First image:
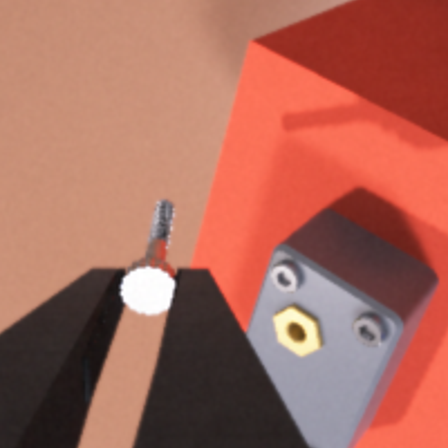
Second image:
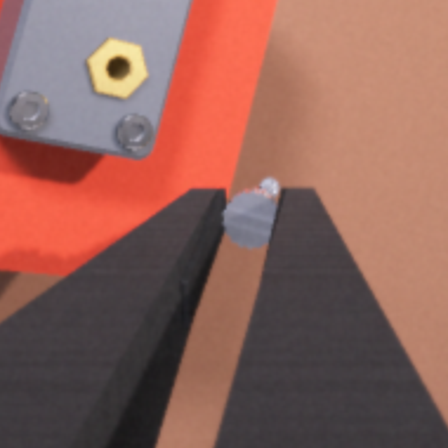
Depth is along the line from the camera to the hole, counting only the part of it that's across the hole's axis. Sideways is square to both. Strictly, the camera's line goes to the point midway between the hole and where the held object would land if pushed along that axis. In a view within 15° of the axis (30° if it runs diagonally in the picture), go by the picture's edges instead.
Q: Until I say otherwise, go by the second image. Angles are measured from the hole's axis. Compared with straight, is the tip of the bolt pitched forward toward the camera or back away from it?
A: The tip is pitched back away from the camera.
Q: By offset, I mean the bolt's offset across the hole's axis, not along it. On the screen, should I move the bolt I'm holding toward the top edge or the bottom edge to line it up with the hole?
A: top
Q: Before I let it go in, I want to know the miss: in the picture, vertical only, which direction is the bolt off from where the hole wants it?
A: Down
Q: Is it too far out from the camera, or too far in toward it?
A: Too far out from the camera, 34.9 mm.
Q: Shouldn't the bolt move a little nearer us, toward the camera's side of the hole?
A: Yes
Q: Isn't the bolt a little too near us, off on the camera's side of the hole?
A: No
